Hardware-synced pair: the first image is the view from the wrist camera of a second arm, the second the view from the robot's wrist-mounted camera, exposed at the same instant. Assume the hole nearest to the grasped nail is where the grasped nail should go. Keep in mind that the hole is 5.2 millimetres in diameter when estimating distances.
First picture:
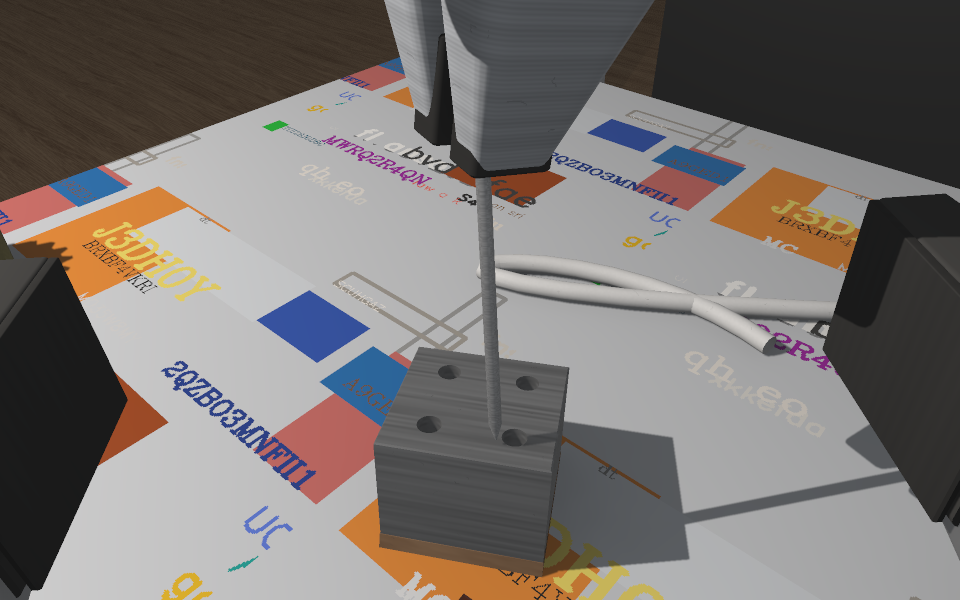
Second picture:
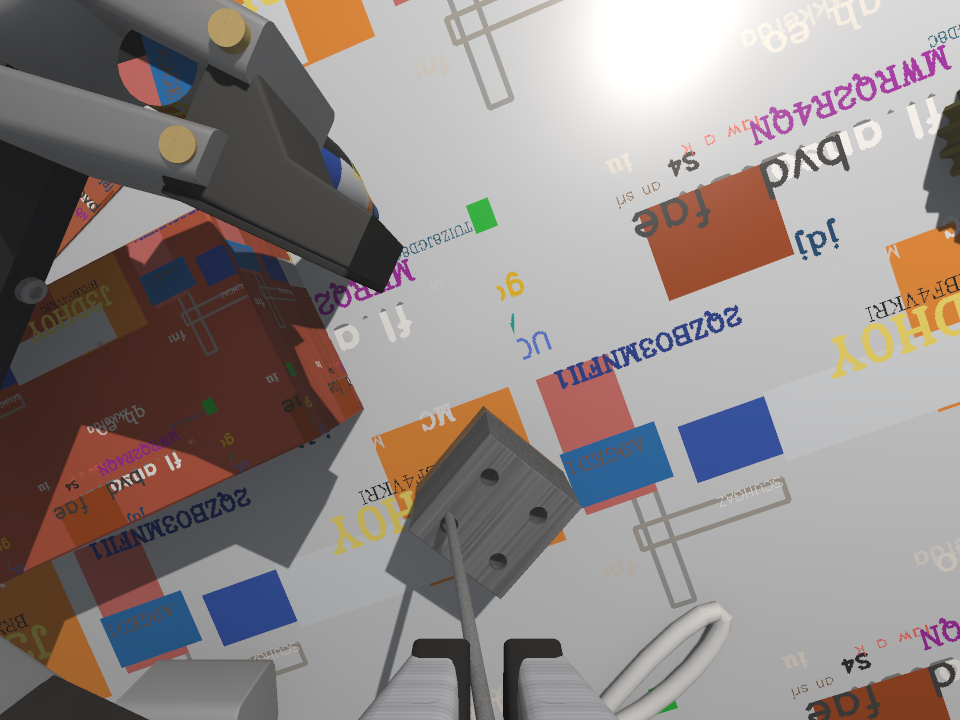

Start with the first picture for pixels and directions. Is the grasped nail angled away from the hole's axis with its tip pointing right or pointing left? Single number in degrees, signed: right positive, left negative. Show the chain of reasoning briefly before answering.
Tip at (496,439)
50 mm back along its center line: (484,197)
If it were straight, that would be at (505,208)
The difference has a component of 22.6 px left
At about 6.12 px/mm, that's 22.6 / 6.12 = 3.7 mm
Its tail end leans asin(3.7 / 50) = 4° that way, so its tip points right
=> +4

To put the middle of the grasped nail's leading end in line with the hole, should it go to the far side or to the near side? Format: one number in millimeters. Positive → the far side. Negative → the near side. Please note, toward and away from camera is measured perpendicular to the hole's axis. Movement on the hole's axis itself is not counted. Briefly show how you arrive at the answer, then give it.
The first picture: tip at (496,439), hole at (514,437)
The second picture: tip at (448,512), hole at (449,524)
Let g be the gap along the axis, d the offset away from the first picture's camera, and s the offset to the right in the first picture
s ≈ -3.7 mm
In the first picture it looks -0.6 mm out along the axis: 0.73 g + 0.68 d + 0.01 s = -0.6
In the second picture it looks -0.4 mm across the axis (right is positive): 0.89 d - 0.45 s = -0.4
Solving: g = 1.4 mm, d = -2.3 mm
=> +2.3

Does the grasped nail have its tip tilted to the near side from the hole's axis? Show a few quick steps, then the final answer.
If it were straight, the grasped nail would be seen about 47° from end-on
It's seen about 52° from end-on
Its tail end leans 52 - 47 = 5° to the far side, so its tip points to the near side
=> Yes

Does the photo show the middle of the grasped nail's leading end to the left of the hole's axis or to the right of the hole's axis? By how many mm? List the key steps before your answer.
Tip at (496,439), hole at (514,437)
Gap along the axis ≈ 1.4 mm
Pushed straight in, it lands at (495,444)
Its miss has a component of 18.4 px left
Scale that way ≈ 5.03 px/mm
Offset = 18.4 / 5.03 = 3.7 mm
=> 3.7 mm left
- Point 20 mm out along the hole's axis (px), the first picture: (519,357)
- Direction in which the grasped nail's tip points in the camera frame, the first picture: [0.05, 0.89, 0.45]
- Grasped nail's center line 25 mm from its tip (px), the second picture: (457,561)
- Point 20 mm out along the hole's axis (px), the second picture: (445,565)
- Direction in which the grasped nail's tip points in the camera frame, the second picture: [-0.14, -0.12, 0.98]
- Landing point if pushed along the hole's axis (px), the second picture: (448,510)
